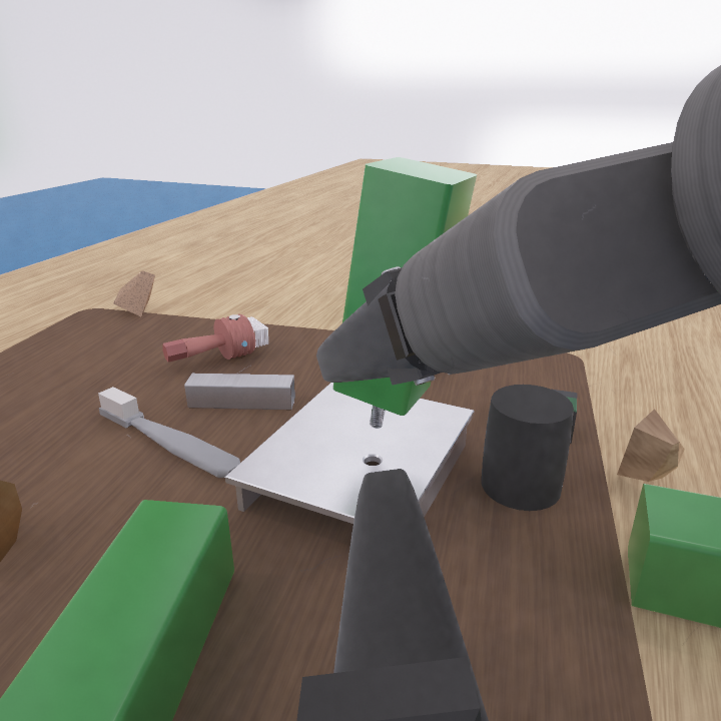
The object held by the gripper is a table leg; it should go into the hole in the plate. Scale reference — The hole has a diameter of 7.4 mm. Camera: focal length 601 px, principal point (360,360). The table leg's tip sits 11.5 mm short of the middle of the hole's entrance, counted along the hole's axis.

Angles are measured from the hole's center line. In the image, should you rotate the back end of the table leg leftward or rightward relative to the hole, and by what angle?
Leftward, 8°
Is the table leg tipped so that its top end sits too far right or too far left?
right
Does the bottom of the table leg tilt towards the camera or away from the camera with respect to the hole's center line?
Away
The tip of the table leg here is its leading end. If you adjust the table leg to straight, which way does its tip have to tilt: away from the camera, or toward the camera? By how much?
Toward the camera, 2 degrees
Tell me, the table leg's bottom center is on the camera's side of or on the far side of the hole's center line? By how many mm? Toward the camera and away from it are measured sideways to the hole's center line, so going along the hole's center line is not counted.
9.7 mm to the far side
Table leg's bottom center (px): (375,424)
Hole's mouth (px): (372,459)
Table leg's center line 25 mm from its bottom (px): (384,375)
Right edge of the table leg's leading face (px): (382,425)
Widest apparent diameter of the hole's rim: 17 px
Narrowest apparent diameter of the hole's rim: 10 px
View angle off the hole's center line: 55 deg
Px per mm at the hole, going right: 2.3
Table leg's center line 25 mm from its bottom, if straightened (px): (376,373)
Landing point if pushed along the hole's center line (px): (375,447)
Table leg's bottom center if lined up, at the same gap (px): (372,437)
